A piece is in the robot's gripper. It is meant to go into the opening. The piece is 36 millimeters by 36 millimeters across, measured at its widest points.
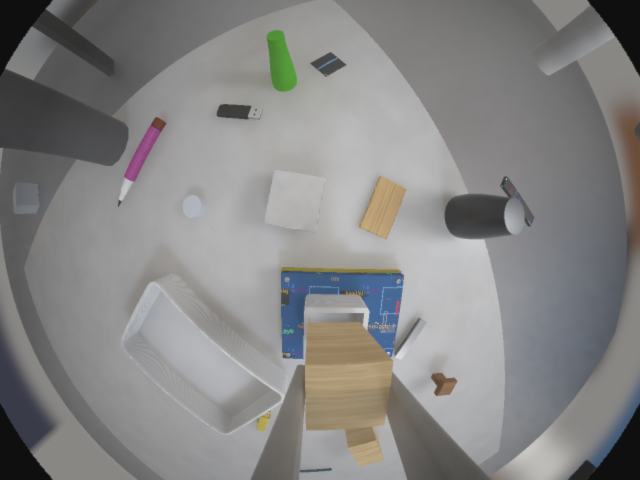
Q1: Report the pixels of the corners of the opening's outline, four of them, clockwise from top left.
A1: (309, 312), (364, 312), (359, 357), (308, 357)
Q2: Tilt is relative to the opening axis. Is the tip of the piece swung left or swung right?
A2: It's swung left.
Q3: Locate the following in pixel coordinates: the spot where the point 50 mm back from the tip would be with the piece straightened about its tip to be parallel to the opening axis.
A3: (341, 394)
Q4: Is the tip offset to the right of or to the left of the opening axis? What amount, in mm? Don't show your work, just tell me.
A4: Left, 2.7 mm
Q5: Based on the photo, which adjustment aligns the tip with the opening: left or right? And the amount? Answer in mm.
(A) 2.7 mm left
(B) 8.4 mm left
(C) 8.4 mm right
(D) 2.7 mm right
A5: D
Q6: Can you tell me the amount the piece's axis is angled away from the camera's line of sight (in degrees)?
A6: 22 deg
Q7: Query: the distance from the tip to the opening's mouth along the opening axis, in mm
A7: 14.2 mm
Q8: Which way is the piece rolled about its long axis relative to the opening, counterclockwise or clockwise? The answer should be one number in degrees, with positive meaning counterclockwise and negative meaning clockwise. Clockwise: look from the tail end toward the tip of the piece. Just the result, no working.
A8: 1
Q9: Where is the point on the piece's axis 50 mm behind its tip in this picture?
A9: (342, 380)
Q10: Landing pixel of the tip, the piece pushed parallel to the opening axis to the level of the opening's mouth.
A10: (332, 336)
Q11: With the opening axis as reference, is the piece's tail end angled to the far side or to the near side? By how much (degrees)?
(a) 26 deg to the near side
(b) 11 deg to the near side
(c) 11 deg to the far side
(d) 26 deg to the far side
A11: b
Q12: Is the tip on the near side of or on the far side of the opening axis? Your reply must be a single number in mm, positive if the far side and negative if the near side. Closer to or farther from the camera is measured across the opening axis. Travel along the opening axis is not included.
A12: -0.5
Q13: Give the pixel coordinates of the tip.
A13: (333, 346)
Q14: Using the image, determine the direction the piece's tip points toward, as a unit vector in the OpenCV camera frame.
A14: [-0.04, 0.11, 0.99]
